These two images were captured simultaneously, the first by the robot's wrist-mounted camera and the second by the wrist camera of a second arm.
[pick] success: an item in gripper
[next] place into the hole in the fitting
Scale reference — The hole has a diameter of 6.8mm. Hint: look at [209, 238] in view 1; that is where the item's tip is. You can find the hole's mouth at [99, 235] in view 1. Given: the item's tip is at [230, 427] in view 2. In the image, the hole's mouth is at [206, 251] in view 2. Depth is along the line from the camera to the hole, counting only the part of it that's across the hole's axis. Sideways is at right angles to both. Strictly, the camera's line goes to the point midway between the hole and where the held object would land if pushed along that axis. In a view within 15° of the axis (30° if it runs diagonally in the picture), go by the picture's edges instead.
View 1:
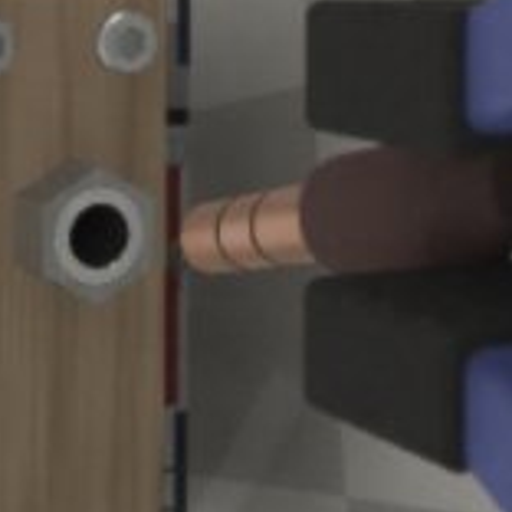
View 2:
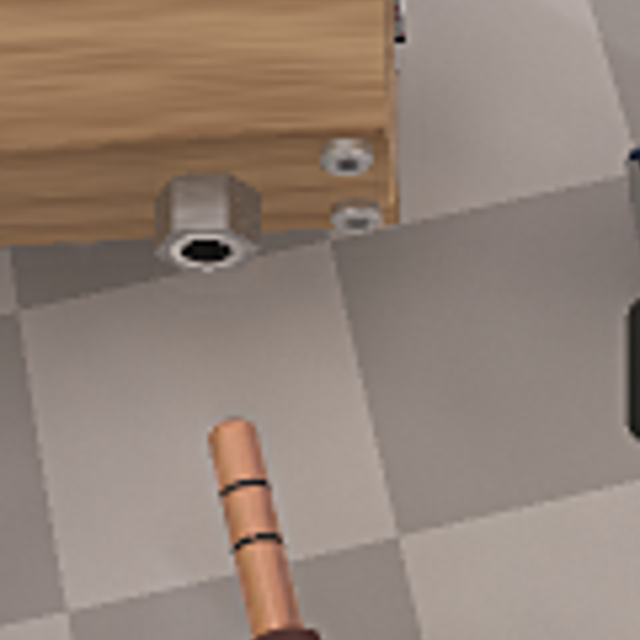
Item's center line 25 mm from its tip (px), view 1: [326, 219]
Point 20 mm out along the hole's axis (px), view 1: [181, 266]
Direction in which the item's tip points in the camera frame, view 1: [-0.42, 0.23, 0.88]
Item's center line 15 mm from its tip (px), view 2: [254, 533]
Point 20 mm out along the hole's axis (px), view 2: [204, 391]
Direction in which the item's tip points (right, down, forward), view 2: [-0.27, -0.85, 0.45]
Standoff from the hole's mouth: 24.8 mm
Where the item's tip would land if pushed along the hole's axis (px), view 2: [231, 251]
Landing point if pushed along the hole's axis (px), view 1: [104, 203]
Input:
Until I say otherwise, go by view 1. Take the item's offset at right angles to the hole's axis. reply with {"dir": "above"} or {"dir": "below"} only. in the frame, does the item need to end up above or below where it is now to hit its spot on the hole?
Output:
{"dir": "below"}
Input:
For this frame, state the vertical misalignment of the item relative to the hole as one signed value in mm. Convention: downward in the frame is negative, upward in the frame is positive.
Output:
+3.2 mm
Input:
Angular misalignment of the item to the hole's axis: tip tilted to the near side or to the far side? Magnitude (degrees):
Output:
7° to the far side
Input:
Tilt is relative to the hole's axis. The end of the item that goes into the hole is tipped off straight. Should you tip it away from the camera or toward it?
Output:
toward
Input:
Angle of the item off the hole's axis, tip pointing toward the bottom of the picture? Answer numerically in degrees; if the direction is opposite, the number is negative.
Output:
10
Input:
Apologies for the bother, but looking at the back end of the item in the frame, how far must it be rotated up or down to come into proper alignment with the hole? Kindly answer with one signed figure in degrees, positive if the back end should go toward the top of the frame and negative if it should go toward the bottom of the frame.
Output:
-10°
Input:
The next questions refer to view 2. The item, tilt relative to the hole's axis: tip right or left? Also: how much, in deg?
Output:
11° left
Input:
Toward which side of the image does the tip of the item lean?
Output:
Left
